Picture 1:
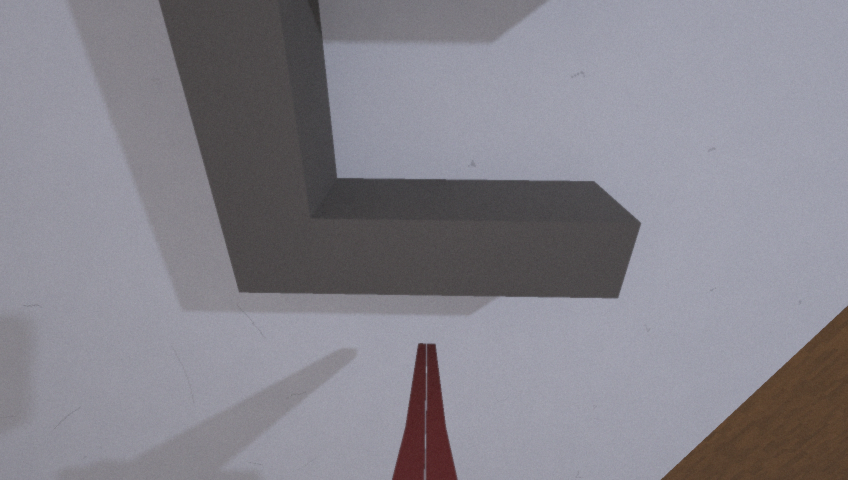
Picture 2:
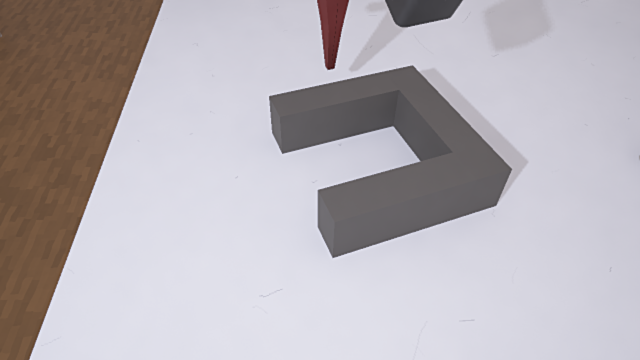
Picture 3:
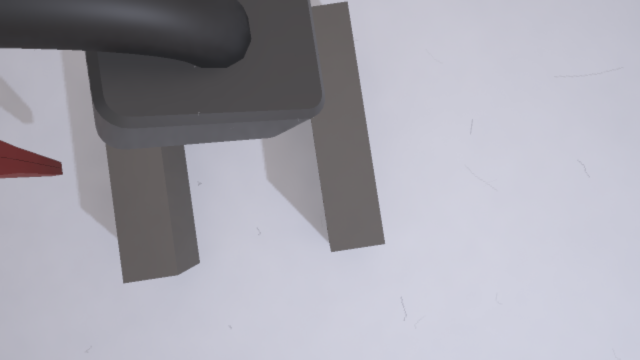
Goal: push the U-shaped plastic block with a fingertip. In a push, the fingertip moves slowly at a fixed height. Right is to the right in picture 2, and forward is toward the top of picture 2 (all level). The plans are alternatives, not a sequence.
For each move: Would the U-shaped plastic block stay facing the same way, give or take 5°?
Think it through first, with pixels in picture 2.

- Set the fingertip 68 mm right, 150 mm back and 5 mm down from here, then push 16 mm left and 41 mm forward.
Center of mass: (392, 145)
Path: (455, 225) to (416, 174)
Looking along the push, its line passes 1 mm left of the center of mass.
That leaves almost no lever to turn it.
Answer: Yes.

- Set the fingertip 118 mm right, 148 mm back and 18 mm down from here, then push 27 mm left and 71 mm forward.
Center of mass: (392, 145)
Path: (534, 236) to (461, 153)
Looking along the push, its line passes 46 mm right of the center of mass.
Pushing on the right turns it counterclockwise.
Answer: No.
